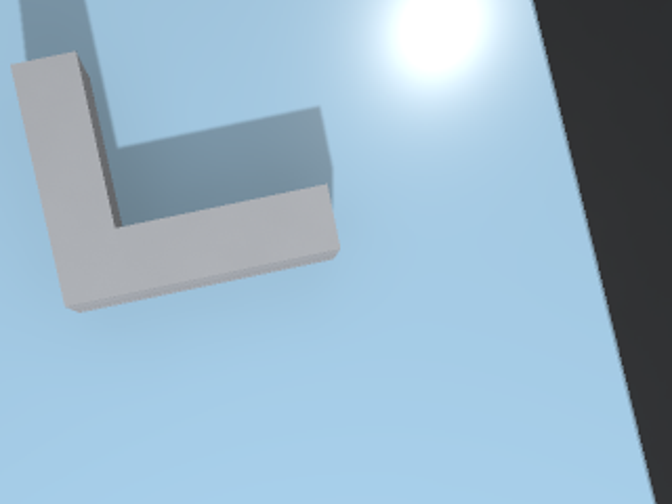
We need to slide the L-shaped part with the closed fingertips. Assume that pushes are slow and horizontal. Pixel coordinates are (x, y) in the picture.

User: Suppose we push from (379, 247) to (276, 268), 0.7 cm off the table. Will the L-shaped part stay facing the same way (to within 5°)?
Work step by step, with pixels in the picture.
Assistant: In the picture, it goes mostly left.
The center of mass is at (149, 215).
The push's line passes below the center of mass.
Pushing left, below the center of mass, turns it clockwise.
Answer: No.
